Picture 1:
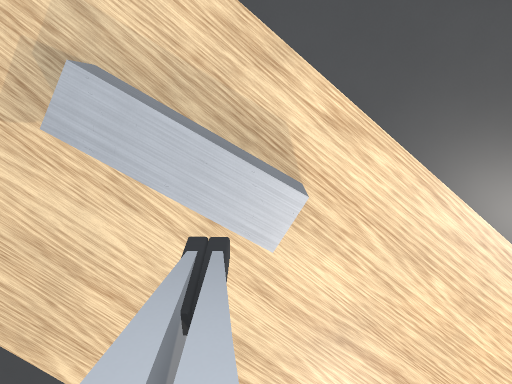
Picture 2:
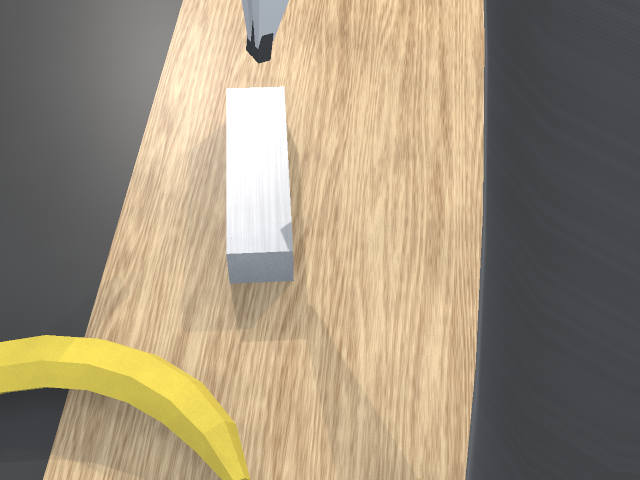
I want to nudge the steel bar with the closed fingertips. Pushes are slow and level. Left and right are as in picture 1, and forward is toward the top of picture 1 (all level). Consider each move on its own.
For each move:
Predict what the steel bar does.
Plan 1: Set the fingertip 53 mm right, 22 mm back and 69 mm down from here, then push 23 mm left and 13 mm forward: It slides along with almost no turn.
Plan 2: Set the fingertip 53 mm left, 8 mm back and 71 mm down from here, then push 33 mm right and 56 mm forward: It slides, and turns clockwise by about 40° (seen from above).
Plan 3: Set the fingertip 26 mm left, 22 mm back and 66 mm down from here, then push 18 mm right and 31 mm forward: It slides, and turns counterclockwise by about 20° (seen from above).
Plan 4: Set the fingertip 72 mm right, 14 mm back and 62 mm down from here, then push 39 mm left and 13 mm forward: It slides along with almost no turn.
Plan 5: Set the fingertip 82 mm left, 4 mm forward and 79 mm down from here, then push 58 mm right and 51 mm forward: It slides, and turns clockwise by about 45° (seen from above).
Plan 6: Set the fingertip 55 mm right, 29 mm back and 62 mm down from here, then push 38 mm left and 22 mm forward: It slides along with almost no turn.
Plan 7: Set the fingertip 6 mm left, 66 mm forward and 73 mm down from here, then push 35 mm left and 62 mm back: It slides, and turns counterclockwise by about 35° (seen from above).
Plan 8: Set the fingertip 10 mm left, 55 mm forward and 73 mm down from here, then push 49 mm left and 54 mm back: It slides, and turns counterclockwise by about 45° (seen from above).
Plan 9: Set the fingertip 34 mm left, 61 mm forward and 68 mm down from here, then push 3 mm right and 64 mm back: It slides, and turns counterclockwise by about 40° (seen from above).
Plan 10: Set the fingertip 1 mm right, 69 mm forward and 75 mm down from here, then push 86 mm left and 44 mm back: It slides, and turns counterclockwise by about 30° (seen from above).
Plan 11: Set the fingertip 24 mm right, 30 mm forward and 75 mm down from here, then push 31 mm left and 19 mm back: It slides, and turns clockwise by about 20° (seen from above).
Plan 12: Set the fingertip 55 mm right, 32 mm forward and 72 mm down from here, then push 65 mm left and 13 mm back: It slides, and turns clockwise by about 15° (seen from above).
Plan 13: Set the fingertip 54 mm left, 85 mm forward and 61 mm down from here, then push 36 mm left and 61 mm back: It slides, and turns counterclockwise by about 30° (seen from above).
